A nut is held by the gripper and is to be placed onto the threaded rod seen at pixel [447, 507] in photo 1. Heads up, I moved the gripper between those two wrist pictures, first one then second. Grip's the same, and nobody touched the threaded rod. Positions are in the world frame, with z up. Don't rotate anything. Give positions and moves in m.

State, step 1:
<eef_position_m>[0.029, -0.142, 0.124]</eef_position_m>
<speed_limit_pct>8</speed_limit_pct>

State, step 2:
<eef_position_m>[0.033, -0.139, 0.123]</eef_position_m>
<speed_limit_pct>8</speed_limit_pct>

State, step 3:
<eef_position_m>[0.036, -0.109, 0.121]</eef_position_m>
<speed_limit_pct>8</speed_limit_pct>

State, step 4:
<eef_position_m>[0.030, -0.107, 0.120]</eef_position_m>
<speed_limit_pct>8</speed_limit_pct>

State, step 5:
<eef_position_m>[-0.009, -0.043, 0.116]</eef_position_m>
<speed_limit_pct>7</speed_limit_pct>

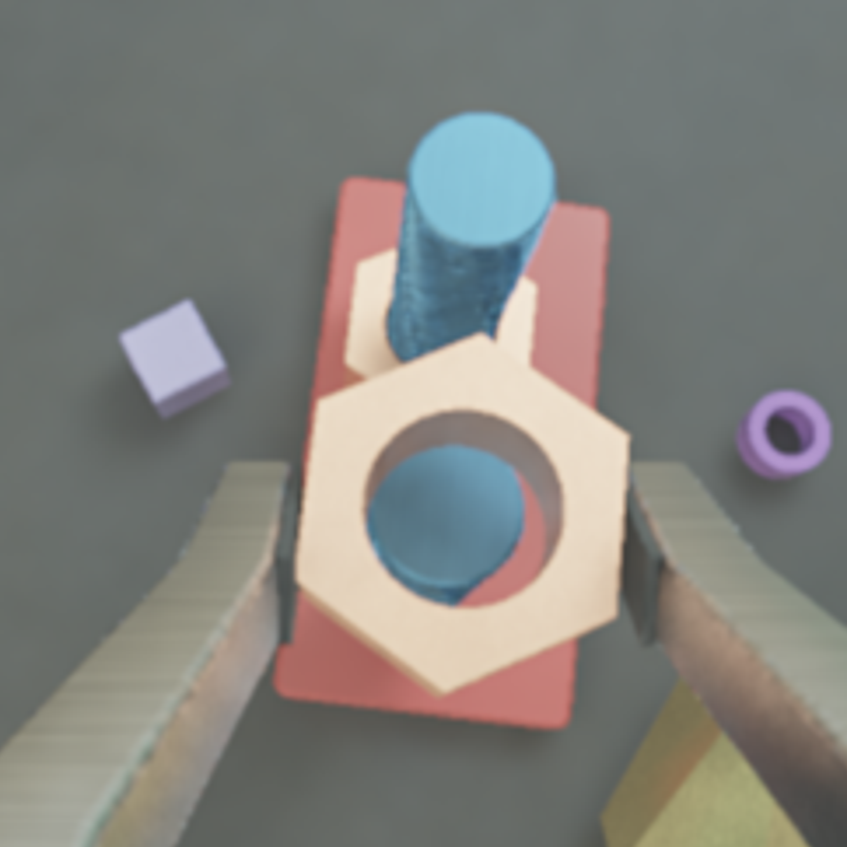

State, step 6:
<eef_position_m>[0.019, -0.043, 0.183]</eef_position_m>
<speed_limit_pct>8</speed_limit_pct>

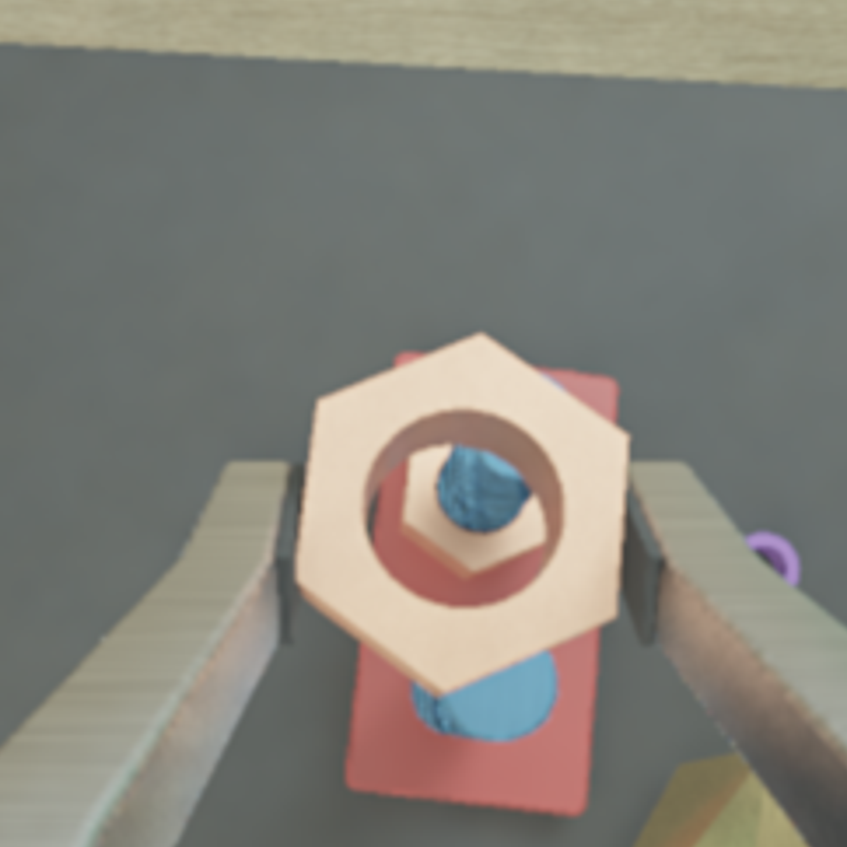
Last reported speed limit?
8%
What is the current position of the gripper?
[0.019, -0.043, 0.183]
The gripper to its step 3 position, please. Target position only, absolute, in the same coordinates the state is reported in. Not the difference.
[0.036, -0.109, 0.121]
